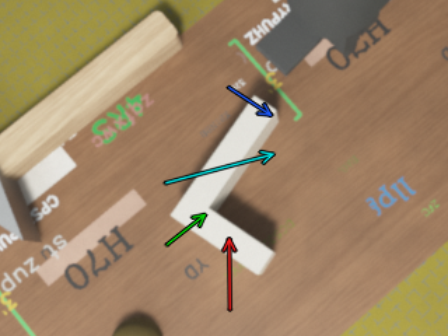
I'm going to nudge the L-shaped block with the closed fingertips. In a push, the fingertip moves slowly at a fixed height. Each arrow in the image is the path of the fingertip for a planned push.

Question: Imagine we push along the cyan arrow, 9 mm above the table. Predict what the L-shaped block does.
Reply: It slides, and turns clockwise by about 30° (seen from above).
